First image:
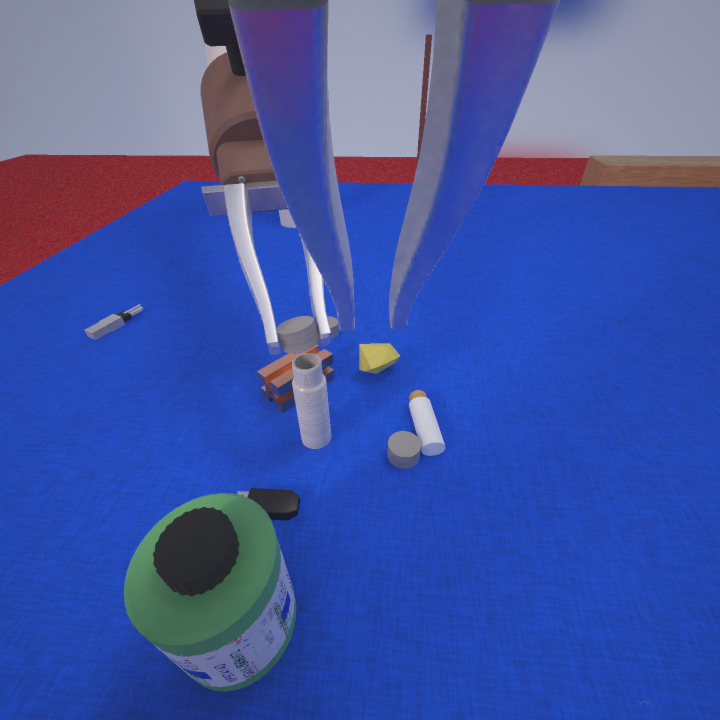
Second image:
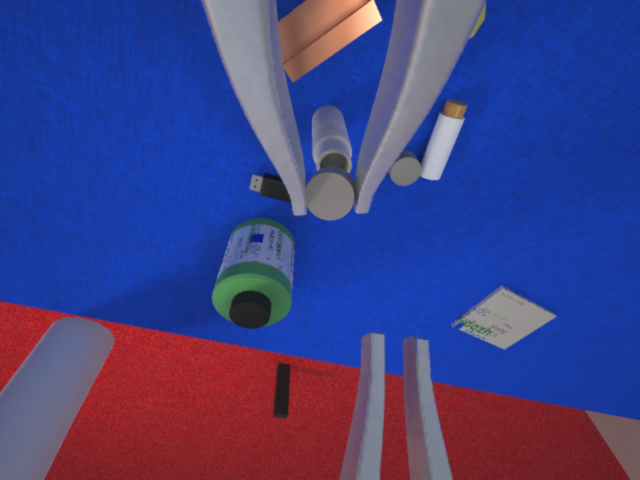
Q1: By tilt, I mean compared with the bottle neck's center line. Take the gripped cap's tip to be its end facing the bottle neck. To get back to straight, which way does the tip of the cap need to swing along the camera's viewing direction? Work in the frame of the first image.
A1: Away from the camera
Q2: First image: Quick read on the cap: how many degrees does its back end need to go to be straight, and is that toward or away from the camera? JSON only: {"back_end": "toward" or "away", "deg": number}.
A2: {"back_end": "toward", "deg": 12}
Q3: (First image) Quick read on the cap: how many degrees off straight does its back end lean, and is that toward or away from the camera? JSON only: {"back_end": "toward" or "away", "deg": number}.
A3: {"back_end": "away", "deg": 12}
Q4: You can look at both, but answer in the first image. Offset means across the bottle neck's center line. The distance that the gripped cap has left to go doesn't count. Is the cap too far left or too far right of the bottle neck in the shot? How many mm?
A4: Left, 1.8 mm
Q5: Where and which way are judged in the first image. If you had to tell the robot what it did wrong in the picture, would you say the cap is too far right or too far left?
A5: I'd say it's too far left.
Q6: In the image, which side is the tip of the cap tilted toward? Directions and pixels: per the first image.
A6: Right
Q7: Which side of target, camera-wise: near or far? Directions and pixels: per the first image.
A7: Near.
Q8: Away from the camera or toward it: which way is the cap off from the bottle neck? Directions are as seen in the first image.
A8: toward
